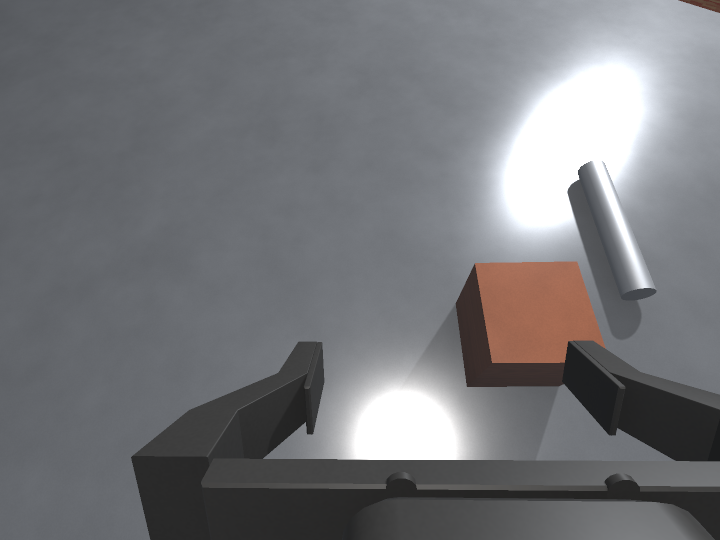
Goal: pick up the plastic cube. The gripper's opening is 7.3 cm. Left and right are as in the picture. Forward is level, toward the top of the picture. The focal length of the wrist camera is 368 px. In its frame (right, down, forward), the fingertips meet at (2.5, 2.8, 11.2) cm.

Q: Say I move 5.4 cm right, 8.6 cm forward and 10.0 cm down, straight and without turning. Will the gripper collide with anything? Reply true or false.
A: true
